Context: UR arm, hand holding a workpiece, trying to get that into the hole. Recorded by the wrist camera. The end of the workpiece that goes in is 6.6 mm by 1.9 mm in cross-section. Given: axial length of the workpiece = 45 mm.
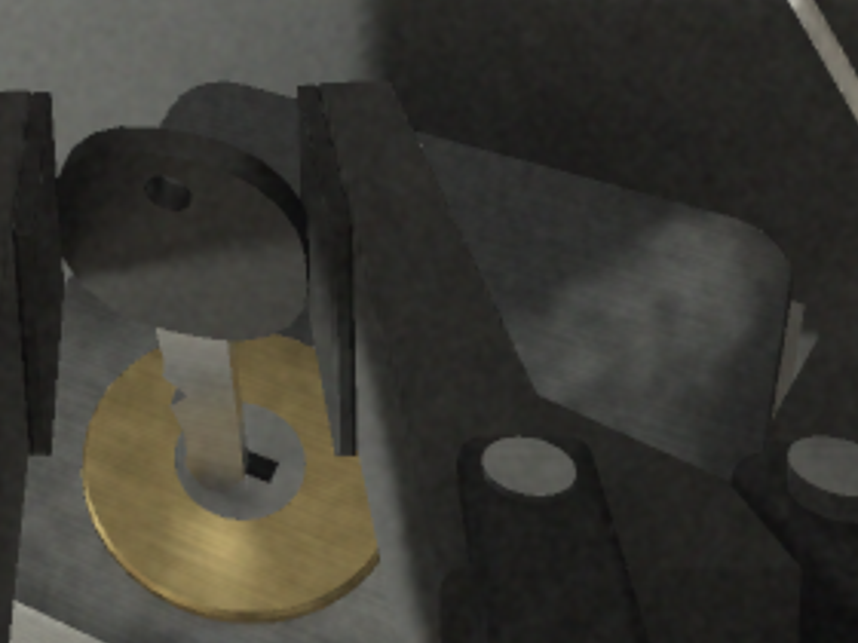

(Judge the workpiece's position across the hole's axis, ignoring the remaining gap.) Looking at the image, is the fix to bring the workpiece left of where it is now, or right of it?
The fix is to bring it right.

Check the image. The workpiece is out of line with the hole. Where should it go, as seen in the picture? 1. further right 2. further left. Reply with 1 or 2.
1

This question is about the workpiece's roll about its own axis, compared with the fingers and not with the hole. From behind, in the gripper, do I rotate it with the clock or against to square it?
against

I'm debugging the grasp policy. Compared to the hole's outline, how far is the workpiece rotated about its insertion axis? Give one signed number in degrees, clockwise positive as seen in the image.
-8°

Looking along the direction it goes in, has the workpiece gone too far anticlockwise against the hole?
Yes

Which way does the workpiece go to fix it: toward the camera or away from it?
Away from the camera, 2 mm.

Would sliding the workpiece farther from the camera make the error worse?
No

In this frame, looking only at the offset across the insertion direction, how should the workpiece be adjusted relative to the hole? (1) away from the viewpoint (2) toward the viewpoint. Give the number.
1

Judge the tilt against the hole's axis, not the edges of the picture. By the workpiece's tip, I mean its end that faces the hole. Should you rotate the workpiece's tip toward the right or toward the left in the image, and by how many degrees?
Toward the left, 2°

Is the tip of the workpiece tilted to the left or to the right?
The tip is tilted to the right.
